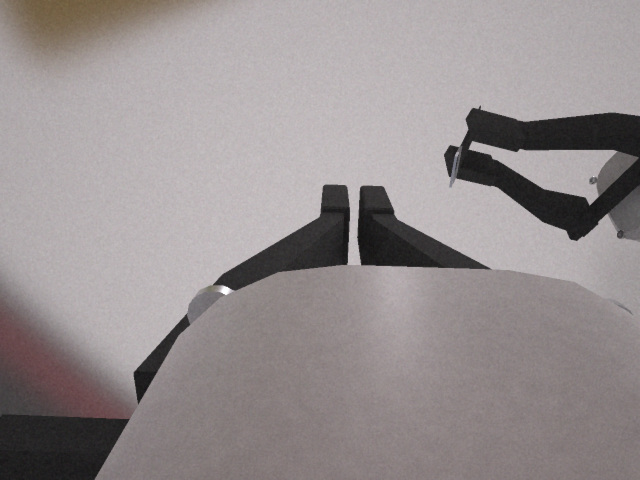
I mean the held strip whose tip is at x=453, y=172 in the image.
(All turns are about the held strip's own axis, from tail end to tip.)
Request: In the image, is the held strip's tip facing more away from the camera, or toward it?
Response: Toward
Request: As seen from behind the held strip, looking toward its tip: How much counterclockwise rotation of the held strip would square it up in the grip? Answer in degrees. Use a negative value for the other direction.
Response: 19
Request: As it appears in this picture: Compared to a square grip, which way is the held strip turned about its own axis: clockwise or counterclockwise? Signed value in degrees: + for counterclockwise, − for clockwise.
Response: 19
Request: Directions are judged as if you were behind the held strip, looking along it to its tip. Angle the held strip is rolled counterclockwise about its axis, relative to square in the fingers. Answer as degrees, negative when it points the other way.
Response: -19
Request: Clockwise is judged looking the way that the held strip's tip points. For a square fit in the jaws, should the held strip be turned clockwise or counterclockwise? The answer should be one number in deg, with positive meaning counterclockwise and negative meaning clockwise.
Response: 19
